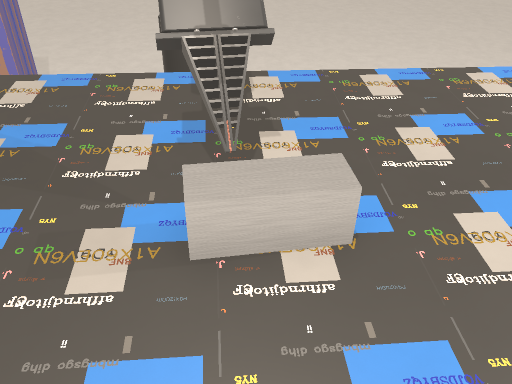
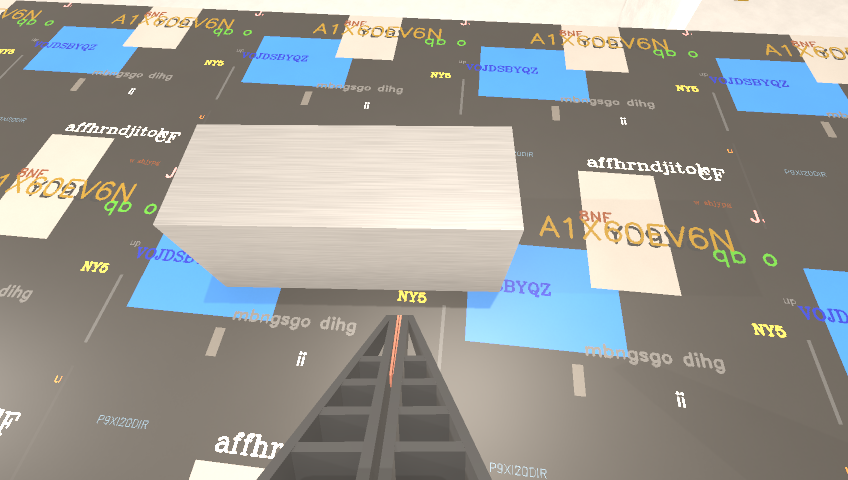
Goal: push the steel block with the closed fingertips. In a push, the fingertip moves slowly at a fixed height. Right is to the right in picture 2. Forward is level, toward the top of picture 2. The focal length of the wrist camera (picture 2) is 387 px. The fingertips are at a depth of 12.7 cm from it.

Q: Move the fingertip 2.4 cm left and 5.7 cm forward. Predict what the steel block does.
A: It slides along with almost no turn.
